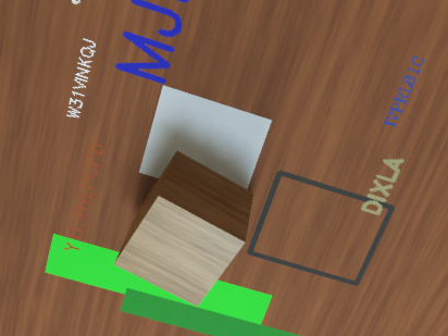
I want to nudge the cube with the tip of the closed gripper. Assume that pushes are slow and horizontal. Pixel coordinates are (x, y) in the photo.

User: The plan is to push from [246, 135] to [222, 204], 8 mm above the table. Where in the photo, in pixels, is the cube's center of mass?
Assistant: [187, 227]

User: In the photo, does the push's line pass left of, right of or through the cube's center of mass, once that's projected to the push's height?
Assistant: Right of it

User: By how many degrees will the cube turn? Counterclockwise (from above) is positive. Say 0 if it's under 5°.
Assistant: -11
